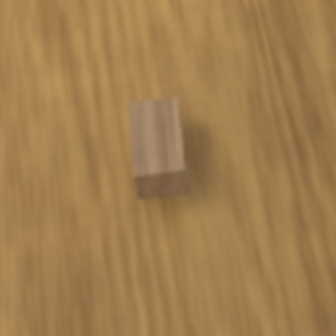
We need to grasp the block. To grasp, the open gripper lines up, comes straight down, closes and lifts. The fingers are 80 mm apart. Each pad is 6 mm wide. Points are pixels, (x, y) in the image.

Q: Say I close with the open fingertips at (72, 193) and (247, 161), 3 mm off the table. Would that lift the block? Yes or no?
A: Yes
